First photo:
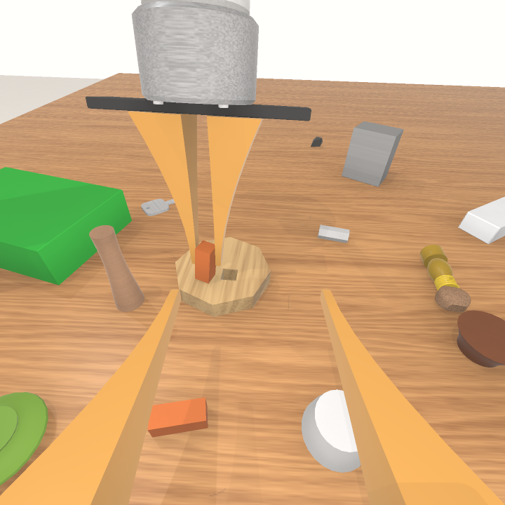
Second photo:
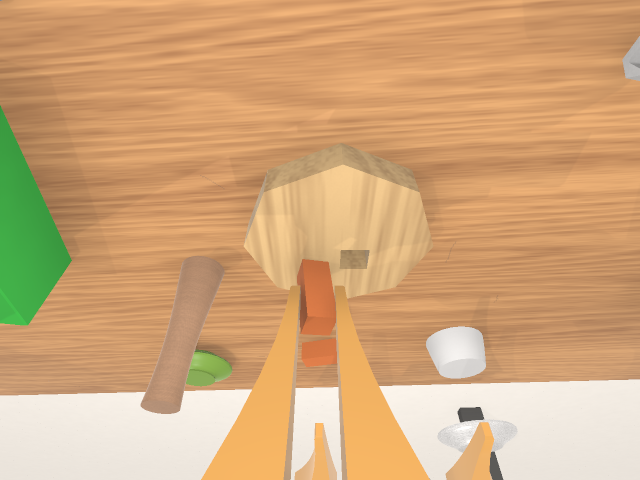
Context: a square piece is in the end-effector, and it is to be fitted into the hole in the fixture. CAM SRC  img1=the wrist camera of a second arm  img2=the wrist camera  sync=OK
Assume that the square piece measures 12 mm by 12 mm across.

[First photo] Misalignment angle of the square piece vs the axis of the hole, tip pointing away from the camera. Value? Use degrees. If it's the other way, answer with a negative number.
-1

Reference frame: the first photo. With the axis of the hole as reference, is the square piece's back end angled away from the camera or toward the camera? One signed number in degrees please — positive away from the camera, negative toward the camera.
1

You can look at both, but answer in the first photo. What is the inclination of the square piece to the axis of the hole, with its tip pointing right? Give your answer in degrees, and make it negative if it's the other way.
-6

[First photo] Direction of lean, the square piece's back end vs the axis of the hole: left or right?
Right

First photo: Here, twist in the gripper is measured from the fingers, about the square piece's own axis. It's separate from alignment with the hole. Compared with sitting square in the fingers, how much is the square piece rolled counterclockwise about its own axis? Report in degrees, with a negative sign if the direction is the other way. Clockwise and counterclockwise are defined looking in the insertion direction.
-15

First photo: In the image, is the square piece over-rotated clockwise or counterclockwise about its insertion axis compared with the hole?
clockwise

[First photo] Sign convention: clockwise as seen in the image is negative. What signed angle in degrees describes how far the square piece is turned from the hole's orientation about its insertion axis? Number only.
-15

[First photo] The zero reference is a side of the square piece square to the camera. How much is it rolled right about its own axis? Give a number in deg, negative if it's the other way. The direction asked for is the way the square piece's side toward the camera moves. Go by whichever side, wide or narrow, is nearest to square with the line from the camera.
-26

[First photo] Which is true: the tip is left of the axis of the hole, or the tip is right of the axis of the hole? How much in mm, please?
19.4 mm left
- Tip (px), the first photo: (205, 276)
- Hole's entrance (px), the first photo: (229, 274)
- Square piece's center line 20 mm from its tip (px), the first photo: (205, 257)
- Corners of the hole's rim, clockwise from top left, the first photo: (223, 268), (238, 269), (235, 280), (220, 279)
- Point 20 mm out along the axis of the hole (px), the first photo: (228, 256)
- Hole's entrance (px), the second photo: (354, 259)
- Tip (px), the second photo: (312, 269)
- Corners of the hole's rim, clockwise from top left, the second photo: (340, 250), (369, 250), (366, 268), (339, 268)
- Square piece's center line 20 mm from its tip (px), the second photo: (316, 305)
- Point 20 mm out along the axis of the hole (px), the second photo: (357, 296)
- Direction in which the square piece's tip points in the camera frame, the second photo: [-0.10, -0.67, 0.74]
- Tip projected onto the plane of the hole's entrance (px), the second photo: (312, 267)
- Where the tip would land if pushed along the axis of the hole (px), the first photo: (205, 277)
